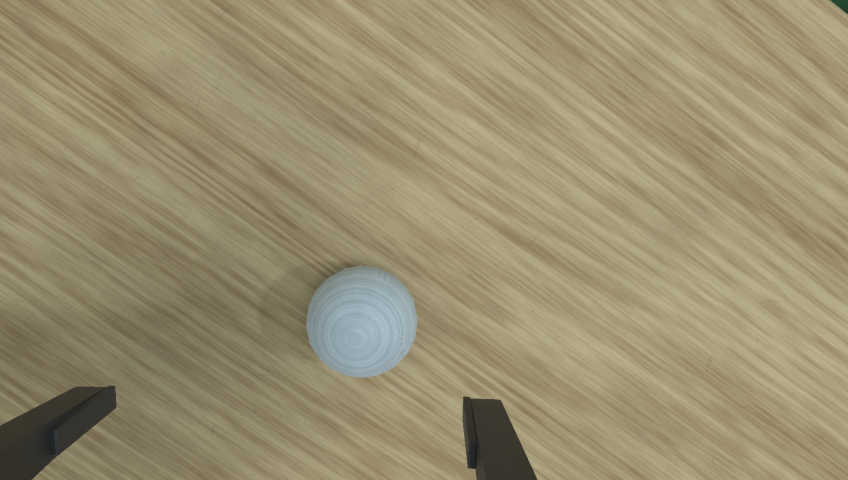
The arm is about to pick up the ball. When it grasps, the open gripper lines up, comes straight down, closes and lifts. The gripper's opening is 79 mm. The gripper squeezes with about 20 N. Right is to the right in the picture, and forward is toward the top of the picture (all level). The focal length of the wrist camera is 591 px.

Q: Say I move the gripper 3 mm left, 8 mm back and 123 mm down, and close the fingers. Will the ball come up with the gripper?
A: Yes
